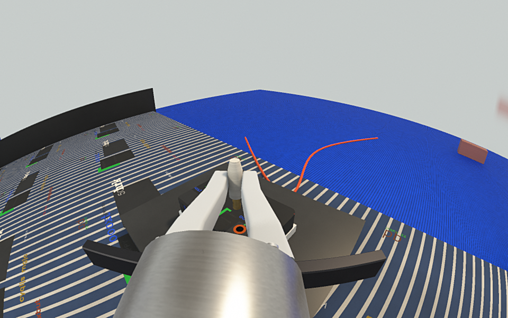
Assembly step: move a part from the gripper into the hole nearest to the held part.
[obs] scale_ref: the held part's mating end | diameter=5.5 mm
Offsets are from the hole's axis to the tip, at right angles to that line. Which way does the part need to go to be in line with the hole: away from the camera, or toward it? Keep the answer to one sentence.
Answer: It needs to go toward the camera.
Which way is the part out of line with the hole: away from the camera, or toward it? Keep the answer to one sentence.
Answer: It is out of line away from the camera.
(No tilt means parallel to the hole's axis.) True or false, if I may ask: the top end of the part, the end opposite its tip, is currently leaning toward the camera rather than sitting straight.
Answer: False
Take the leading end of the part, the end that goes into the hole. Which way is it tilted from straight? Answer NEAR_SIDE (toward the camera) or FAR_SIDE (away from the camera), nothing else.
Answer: NEAR_SIDE
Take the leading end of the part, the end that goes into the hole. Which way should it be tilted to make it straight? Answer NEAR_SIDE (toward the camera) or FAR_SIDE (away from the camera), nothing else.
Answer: FAR_SIDE
